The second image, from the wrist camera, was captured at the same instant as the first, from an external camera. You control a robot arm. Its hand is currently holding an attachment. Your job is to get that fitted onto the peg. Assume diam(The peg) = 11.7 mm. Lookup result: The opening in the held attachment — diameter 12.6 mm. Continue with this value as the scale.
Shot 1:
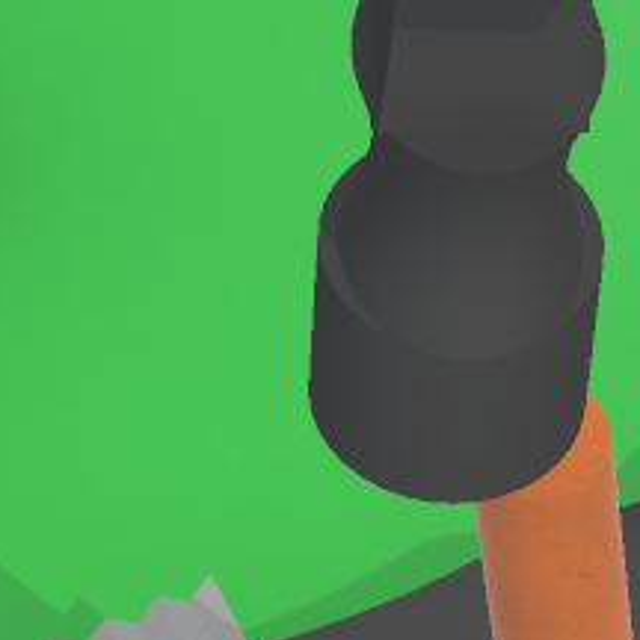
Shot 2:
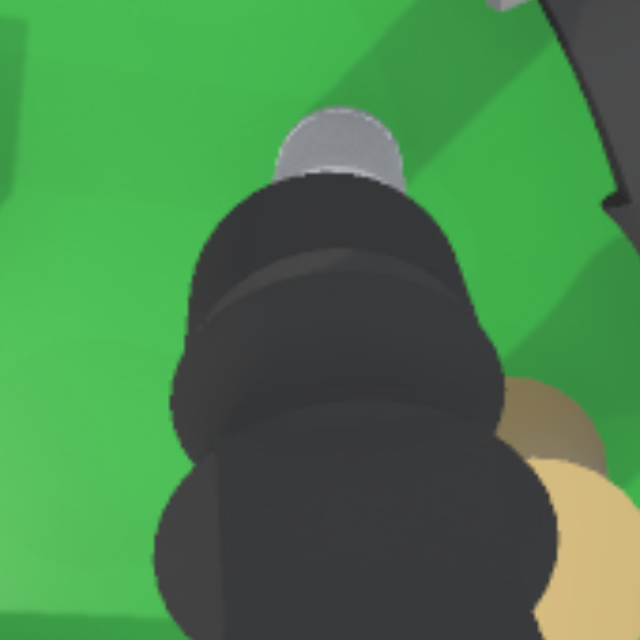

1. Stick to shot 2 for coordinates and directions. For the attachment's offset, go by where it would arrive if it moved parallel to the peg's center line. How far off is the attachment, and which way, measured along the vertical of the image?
6.8 mm toward the top

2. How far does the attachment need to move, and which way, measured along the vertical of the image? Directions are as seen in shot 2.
6.8 mm toward the bottom

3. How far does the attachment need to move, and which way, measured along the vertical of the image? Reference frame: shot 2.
6.8 mm toward the bottom

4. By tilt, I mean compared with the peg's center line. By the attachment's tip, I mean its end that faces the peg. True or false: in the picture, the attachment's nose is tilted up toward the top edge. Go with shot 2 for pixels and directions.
True

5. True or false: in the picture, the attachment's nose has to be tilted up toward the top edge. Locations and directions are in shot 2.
False

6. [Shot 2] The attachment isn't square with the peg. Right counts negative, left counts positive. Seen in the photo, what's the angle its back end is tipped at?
-3°

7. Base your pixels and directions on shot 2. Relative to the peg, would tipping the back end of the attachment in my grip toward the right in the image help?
No
